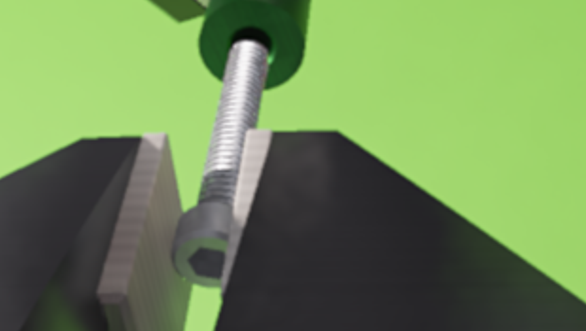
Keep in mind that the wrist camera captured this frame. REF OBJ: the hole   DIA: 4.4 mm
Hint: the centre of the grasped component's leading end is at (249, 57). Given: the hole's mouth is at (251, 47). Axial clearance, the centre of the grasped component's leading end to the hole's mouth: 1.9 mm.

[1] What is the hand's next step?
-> It's lined up and straight, so push it straight in.

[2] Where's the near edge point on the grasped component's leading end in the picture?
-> (252, 40)

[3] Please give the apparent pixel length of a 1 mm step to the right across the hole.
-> 10.0

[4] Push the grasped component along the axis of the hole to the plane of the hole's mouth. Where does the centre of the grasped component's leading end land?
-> (251, 47)

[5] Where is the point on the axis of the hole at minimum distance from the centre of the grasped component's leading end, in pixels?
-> (249, 57)

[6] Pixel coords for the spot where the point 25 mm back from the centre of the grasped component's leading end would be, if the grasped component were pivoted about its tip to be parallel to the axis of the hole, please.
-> (216, 226)
